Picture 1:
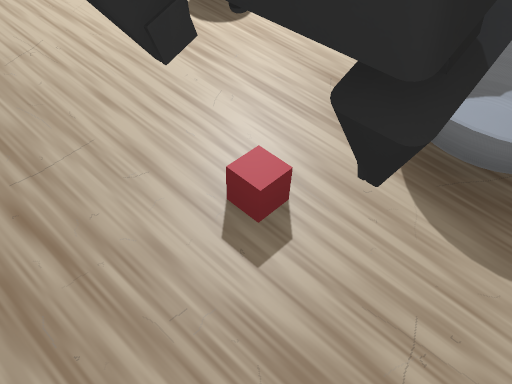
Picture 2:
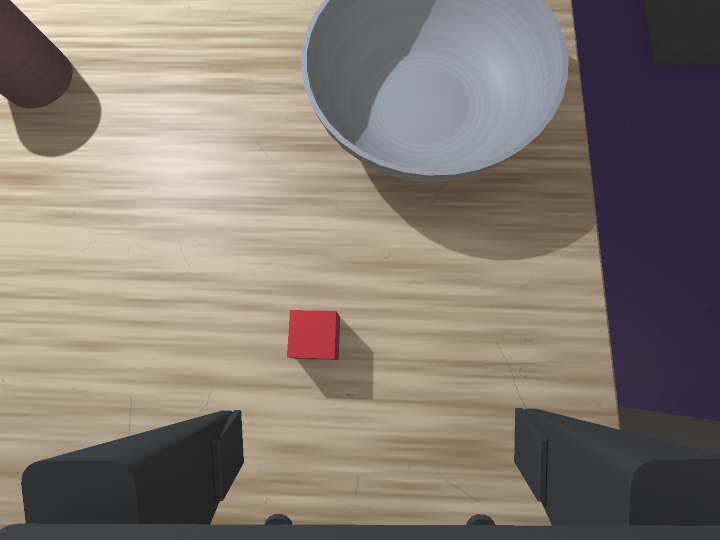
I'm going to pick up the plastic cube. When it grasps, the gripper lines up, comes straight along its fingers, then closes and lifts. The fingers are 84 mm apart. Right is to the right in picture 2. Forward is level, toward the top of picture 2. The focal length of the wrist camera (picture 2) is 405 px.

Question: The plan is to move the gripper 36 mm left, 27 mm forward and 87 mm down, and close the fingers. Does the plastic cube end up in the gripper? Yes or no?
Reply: Yes

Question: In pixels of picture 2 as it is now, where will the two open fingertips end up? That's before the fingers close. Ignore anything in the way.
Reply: (231, 357) and (386, 356)
